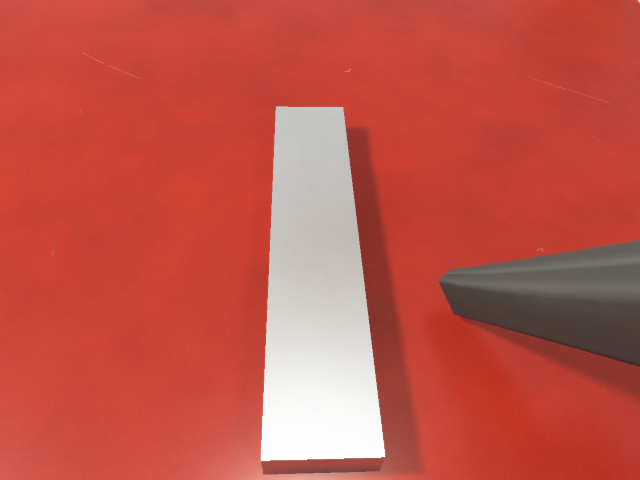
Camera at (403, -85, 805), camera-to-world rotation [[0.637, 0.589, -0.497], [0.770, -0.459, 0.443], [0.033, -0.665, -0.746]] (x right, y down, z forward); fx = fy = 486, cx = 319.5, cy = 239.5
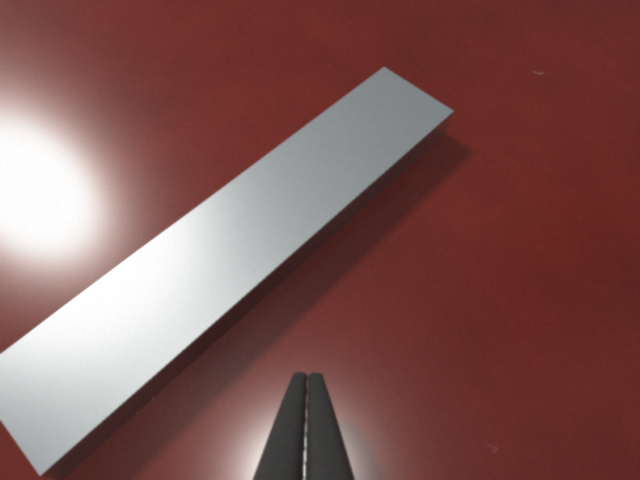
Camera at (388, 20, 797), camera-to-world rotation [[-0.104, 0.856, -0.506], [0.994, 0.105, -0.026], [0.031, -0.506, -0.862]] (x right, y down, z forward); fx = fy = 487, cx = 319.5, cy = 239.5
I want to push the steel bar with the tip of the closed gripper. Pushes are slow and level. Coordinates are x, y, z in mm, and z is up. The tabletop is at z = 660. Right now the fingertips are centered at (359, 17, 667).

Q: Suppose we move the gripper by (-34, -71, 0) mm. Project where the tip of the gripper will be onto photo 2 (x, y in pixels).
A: (83, 253)

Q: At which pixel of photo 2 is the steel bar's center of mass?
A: (256, 230)

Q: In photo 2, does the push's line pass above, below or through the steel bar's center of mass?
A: Below it

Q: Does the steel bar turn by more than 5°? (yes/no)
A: yes
